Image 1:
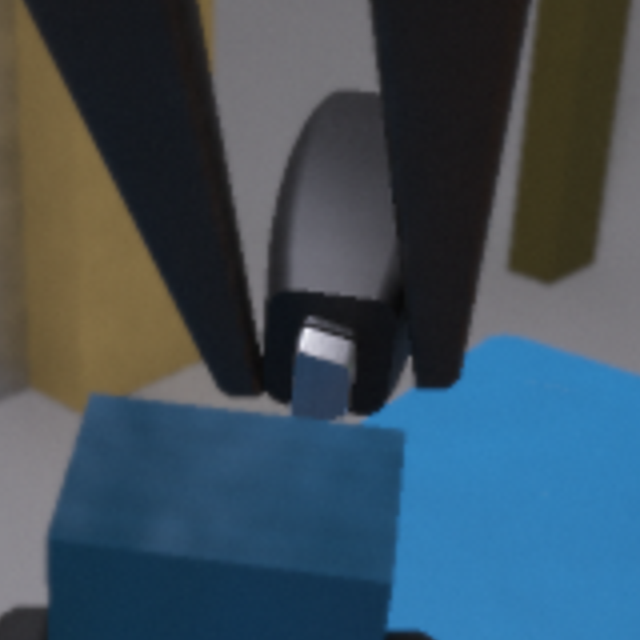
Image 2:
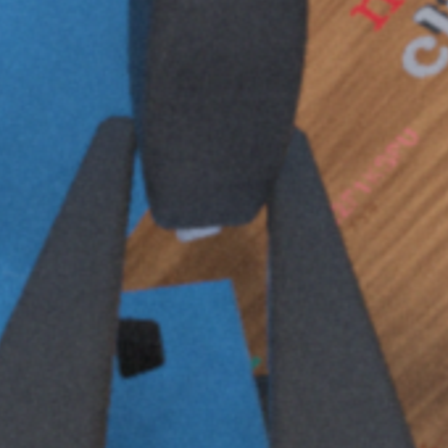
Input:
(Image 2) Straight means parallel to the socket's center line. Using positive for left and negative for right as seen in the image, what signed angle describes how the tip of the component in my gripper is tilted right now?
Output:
2°
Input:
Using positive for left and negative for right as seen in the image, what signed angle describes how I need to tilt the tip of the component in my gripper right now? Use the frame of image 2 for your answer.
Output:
-2°
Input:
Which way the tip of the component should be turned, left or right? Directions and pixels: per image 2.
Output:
It should be turned to the right.
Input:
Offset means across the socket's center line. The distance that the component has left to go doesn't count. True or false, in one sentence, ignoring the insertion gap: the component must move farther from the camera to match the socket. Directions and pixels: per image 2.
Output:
False, it must not move farther from the camera.
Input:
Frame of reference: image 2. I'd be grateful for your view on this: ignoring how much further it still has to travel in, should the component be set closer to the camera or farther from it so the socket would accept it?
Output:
closer
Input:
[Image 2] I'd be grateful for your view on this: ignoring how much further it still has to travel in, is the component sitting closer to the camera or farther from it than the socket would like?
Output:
farther
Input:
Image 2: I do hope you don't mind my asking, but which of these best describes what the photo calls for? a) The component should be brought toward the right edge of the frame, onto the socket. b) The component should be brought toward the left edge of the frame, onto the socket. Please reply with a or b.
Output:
b
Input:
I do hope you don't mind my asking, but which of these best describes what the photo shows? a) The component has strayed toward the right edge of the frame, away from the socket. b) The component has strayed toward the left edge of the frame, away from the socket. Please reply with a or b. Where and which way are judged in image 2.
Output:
a
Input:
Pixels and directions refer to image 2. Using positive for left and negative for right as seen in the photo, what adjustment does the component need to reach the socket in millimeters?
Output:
+7.7 mm
